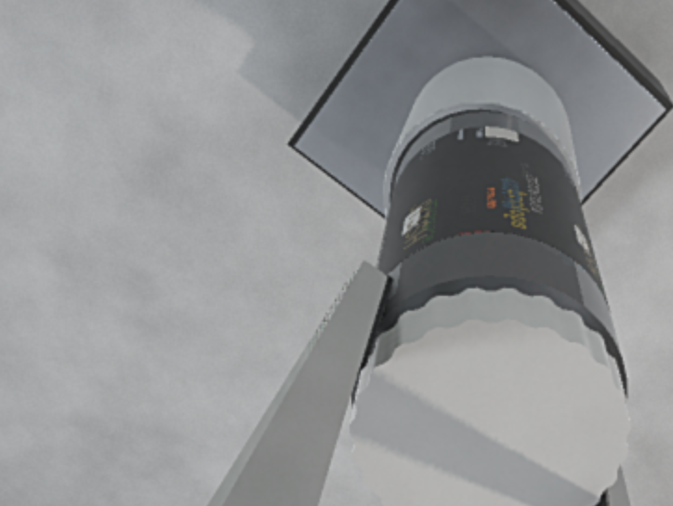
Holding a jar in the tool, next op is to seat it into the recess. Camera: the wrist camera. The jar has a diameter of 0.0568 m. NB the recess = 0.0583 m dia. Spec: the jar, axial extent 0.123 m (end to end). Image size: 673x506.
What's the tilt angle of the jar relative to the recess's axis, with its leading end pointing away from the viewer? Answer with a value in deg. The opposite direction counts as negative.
-1
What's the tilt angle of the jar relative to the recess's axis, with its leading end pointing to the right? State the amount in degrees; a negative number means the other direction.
-3
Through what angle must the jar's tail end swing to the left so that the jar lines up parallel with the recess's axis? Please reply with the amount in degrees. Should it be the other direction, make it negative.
+3
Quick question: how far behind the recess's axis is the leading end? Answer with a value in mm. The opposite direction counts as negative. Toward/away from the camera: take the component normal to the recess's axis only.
-1
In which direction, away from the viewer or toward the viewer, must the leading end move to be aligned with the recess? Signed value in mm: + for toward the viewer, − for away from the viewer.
-1
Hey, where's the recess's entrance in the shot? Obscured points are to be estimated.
(482, 203)
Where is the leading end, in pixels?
(485, 202)
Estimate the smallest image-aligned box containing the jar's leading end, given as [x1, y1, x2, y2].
[400, 117, 569, 278]
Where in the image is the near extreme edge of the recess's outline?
(492, 110)
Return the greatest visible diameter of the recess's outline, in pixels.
185
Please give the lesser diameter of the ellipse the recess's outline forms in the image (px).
176
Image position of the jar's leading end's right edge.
(568, 211)
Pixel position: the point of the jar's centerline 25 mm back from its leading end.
(486, 234)
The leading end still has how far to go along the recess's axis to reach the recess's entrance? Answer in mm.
2 mm
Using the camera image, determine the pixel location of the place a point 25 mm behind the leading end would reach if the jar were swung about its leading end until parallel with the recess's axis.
(482, 232)
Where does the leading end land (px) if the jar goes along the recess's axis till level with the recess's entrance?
(485, 200)
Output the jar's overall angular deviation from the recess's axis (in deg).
3
